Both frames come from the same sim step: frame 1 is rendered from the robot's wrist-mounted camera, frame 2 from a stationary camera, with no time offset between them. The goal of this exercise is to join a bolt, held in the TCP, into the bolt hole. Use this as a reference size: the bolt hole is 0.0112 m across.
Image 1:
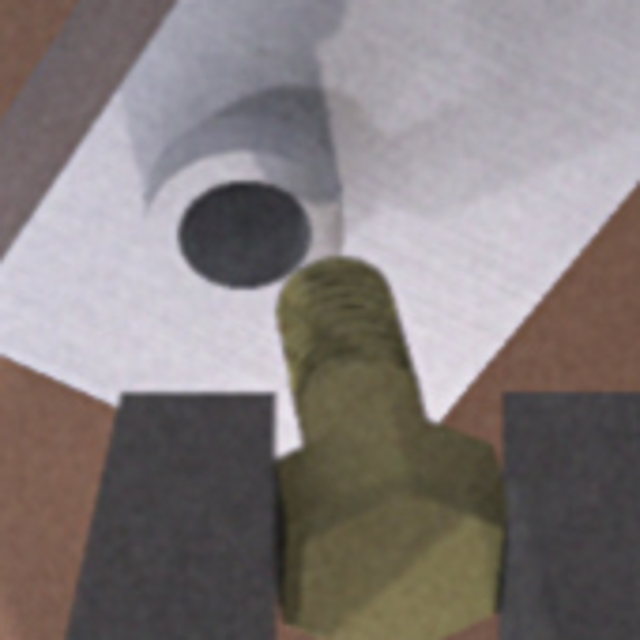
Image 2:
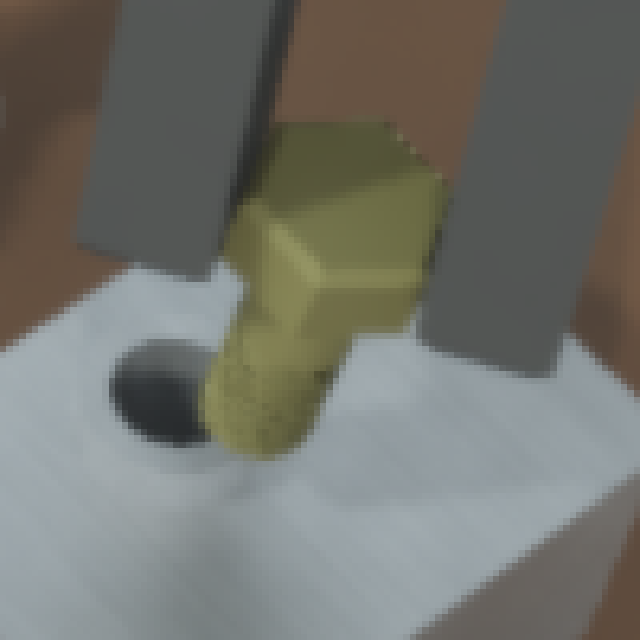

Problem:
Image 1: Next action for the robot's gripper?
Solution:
Tilt the bolt's tail end 6° to the left, pivoting on its tip. Move the bolt 7.0 mm to the left and 3.4 mm toward the viewer. Then slide it straight in.
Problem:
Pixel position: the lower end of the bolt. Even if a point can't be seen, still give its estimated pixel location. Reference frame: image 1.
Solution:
[334, 302]
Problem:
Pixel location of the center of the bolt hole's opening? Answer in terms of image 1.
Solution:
[244, 235]
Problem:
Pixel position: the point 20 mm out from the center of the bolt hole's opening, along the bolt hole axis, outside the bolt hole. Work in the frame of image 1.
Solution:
[247, 396]
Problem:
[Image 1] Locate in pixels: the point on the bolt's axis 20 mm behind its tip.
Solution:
[374, 470]
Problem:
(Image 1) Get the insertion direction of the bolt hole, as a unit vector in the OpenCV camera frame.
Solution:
[-0.03, -0.48, 0.88]
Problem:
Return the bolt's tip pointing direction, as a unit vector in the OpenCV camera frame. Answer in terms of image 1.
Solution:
[-0.13, -0.47, 0.87]
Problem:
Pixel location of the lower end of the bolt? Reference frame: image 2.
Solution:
[255, 412]
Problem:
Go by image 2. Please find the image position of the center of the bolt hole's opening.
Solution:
[174, 391]
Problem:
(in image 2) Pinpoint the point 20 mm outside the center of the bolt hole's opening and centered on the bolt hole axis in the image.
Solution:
[208, 250]
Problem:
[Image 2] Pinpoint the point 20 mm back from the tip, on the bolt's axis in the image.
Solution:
[317, 276]
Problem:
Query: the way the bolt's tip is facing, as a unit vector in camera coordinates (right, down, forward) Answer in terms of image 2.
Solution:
[-0.18, 0.51, 0.84]
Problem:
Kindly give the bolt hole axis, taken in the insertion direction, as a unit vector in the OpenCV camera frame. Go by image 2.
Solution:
[-0.08, 0.54, 0.84]
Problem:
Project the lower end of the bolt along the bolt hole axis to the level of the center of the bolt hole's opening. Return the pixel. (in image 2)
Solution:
[246, 445]
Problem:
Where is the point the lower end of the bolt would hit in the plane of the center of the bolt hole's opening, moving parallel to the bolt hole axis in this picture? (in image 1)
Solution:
[331, 264]
